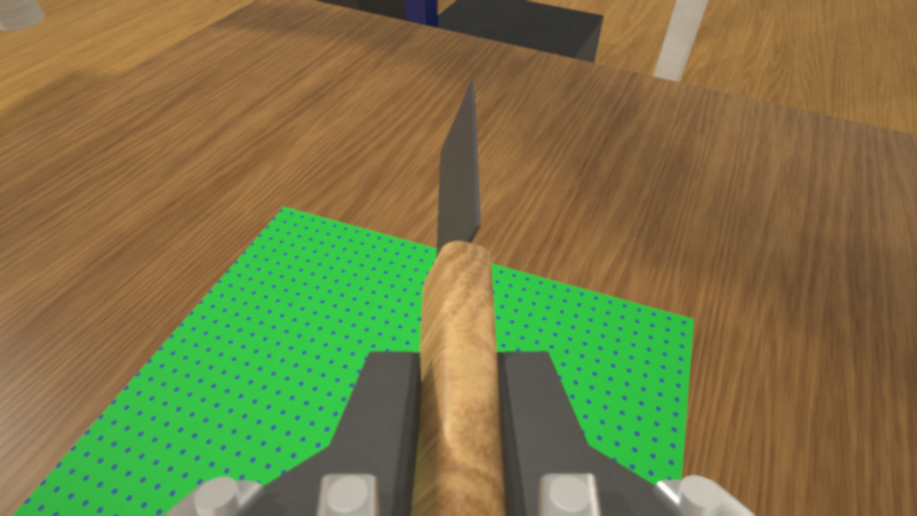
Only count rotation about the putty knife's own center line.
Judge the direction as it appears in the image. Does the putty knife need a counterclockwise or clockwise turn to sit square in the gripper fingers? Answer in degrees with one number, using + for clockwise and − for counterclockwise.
-21
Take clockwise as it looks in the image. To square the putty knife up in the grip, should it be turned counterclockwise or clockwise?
Counterclockwise
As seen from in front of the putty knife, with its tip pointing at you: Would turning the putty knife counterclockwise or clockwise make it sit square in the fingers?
Clockwise
